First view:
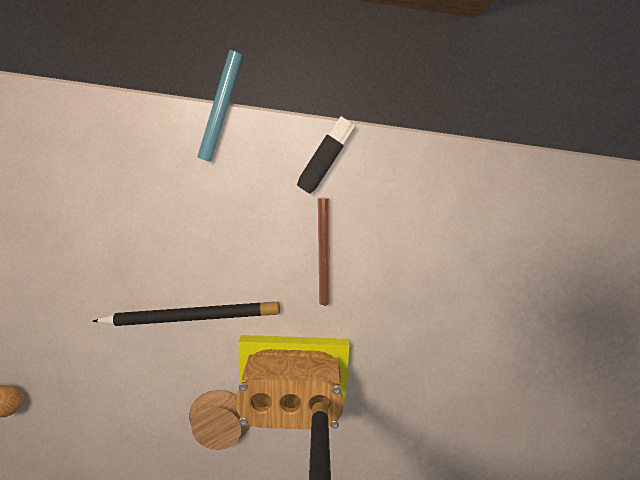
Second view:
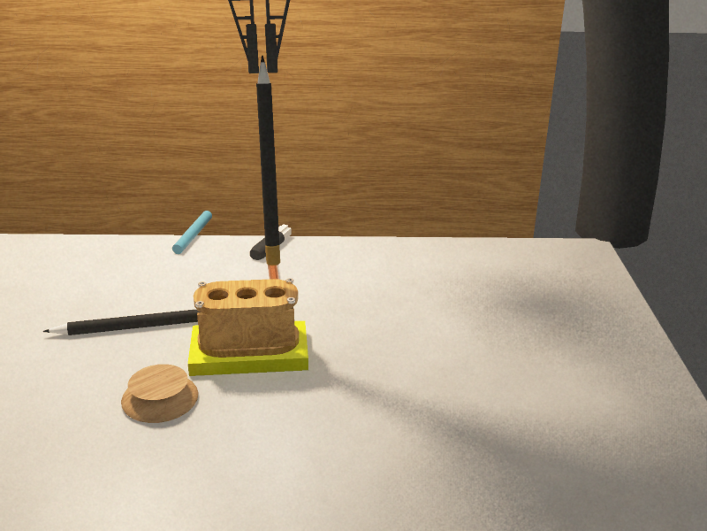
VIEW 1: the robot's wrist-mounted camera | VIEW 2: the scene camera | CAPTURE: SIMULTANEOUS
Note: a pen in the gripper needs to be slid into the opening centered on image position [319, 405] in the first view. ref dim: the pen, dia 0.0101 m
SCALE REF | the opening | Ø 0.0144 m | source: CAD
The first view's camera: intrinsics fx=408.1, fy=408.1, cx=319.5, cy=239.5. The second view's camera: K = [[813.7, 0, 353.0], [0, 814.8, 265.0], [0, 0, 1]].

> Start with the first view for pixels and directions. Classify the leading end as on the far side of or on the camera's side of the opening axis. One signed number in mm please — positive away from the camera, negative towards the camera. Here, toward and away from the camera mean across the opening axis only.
-10
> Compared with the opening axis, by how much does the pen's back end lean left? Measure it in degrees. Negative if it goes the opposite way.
0
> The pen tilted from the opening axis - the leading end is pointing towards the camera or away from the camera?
Away
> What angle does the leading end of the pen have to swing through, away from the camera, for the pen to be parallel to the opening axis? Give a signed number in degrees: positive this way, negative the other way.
-14
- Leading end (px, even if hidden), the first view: [319, 409]
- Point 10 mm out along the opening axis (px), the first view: [319, 414]
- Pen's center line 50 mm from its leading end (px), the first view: [319, 449]
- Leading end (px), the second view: [273, 264]
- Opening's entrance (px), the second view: [274, 291]
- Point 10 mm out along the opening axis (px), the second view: [274, 279]
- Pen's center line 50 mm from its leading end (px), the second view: [269, 195]
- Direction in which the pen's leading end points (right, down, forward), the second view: [0.03, 0.96, 0.27]
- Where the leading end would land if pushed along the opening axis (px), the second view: [274, 285]
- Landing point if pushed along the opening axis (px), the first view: [319, 392]
